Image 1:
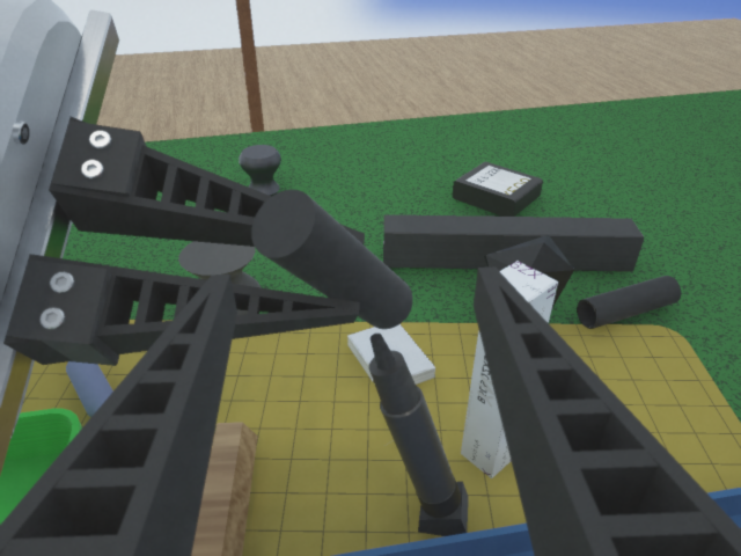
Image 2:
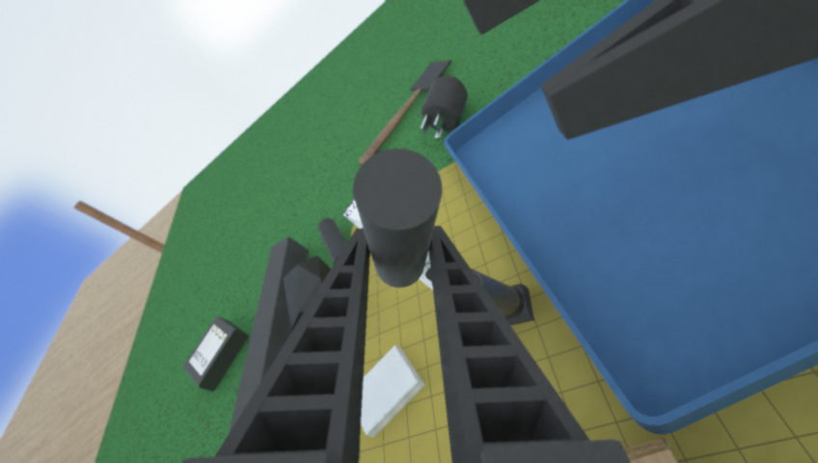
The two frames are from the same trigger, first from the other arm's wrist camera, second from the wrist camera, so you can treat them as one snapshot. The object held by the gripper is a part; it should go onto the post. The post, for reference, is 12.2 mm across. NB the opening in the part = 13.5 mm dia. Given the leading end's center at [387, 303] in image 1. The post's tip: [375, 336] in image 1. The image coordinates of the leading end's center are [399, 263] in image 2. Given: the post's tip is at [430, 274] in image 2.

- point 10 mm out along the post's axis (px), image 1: [365, 310]
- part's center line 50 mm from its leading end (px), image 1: [296, 233]
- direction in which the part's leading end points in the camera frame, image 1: [0.42, 0.34, 0.84]
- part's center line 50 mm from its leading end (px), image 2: [398, 199]
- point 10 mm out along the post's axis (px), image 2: [413, 268]
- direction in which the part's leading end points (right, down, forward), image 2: [-0.02, 0.32, 0.95]
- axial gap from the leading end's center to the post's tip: 6 mm
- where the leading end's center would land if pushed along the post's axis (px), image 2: [410, 266]
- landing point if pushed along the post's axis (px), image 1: [393, 319]
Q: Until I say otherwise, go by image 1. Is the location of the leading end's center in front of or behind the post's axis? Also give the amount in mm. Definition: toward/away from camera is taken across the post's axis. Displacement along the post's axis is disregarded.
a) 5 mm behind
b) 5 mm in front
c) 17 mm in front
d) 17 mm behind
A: a
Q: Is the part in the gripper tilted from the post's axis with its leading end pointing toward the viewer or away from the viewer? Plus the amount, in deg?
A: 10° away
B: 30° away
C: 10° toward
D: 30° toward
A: B
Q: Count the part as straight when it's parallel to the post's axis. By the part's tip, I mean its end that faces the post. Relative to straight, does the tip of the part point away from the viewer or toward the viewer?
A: away
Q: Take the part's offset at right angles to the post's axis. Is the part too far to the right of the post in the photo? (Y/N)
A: Y
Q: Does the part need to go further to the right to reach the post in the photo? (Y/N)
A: N
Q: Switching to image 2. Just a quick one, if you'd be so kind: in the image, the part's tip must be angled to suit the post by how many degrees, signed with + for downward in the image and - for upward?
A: -13°
